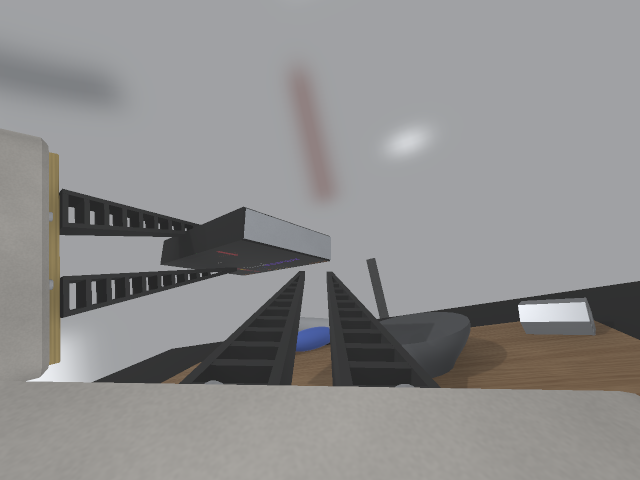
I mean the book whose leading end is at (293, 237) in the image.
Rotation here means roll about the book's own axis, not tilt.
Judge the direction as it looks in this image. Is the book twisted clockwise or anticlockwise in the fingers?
Clockwise
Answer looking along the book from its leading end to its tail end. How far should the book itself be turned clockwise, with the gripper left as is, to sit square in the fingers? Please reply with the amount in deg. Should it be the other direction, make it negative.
-11
